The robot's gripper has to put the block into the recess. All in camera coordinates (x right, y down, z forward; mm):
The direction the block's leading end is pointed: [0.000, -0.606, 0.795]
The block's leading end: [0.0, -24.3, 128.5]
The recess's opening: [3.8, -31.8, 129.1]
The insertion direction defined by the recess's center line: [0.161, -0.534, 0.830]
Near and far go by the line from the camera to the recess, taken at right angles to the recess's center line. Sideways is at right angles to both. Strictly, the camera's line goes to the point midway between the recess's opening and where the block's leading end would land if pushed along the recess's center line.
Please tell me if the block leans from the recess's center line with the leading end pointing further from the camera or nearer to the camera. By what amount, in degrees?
nearer, 0.9 deg
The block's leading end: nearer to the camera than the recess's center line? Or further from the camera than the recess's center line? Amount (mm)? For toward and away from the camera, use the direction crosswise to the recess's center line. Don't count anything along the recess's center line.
further, 6.7 mm
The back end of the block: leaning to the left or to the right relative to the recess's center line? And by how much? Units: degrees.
right, 10.3 deg
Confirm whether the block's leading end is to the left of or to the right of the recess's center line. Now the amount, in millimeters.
left, 0.7 mm
